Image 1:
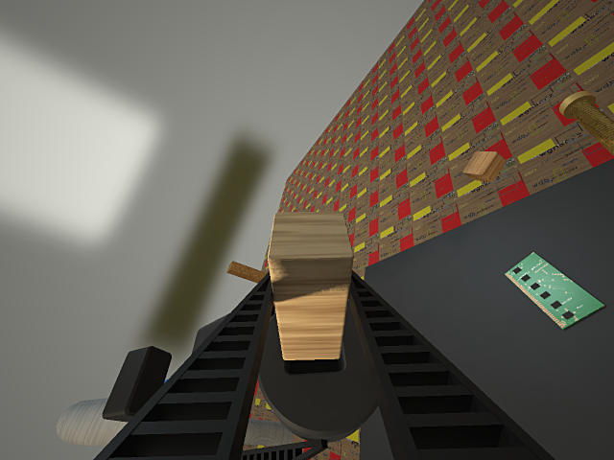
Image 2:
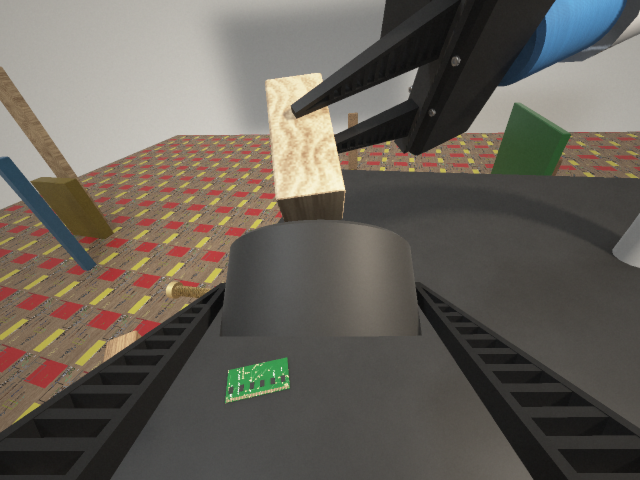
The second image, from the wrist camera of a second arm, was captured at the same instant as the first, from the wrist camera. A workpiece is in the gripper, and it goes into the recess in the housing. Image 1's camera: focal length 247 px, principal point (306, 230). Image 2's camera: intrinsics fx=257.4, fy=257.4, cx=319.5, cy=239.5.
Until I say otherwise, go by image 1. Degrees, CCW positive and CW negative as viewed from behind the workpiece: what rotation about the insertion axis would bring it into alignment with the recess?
2°
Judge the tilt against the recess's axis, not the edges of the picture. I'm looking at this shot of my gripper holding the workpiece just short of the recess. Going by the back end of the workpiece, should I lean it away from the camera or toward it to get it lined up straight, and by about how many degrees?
Toward the camera, 8°
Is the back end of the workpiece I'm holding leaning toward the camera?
No.
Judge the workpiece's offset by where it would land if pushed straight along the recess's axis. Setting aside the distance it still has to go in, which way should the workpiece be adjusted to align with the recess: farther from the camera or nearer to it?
Farther
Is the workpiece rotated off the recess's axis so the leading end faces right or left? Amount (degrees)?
left, 1°
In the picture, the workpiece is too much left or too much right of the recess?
Too much left
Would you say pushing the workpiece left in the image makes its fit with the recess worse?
Yes
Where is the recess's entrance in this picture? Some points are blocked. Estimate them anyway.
(313, 341)
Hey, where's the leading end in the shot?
(310, 332)
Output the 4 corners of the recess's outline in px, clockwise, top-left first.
(286, 317), (337, 314), (345, 370), (286, 374)
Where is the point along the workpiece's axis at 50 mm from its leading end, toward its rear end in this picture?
(310, 274)
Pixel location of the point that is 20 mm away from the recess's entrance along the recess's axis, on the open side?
(313, 329)
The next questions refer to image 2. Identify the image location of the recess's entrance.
(308, 250)
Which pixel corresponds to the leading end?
(312, 211)
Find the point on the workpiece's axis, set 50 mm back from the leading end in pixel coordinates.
(301, 133)
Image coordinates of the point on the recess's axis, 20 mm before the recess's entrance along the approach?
(308, 212)
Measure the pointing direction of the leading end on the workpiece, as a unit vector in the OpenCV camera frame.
[0.14, 0.92, -0.36]
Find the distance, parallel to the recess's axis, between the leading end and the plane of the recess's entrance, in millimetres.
20 mm
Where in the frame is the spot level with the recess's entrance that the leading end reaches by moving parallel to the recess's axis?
(312, 249)
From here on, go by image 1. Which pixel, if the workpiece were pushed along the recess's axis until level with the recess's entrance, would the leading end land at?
(311, 345)
